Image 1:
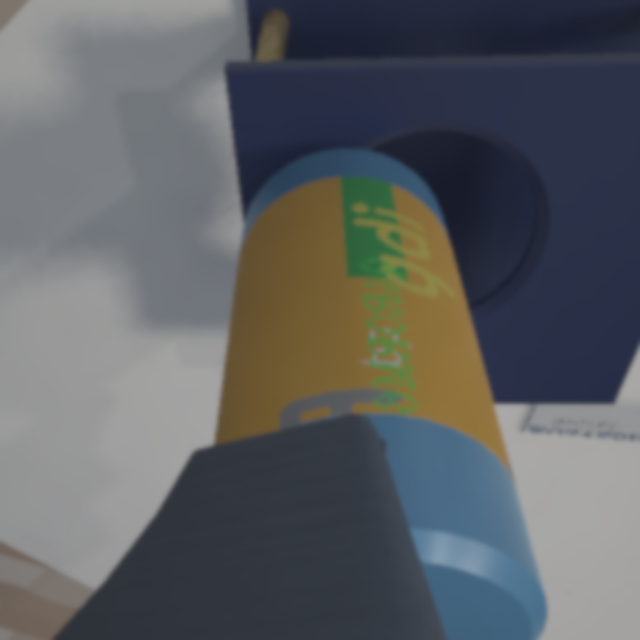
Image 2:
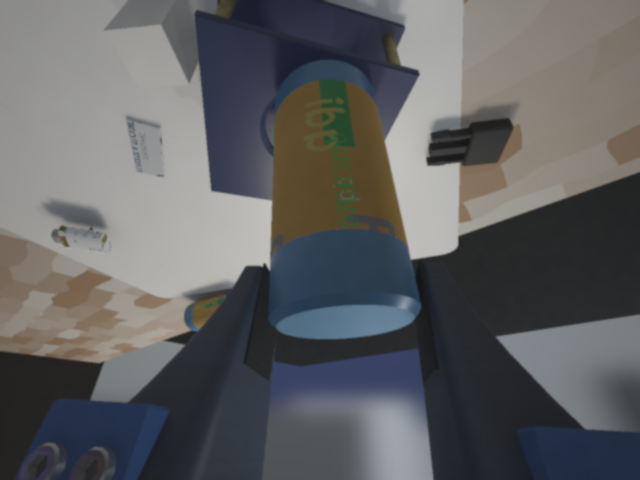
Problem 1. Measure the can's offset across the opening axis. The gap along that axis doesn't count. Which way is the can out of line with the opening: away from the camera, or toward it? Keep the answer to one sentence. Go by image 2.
It is out of line toward the camera.
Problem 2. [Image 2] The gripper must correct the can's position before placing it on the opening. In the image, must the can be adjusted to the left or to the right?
To the left
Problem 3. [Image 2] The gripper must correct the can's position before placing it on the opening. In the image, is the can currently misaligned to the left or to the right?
To the right
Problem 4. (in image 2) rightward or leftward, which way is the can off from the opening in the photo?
rightward
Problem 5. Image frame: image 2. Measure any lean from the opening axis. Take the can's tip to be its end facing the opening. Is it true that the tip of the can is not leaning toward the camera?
No
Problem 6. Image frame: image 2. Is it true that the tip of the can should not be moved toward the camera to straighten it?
Yes
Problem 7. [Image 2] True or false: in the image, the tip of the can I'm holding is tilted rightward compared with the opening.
False
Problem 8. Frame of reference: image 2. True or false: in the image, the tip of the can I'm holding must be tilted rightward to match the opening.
True
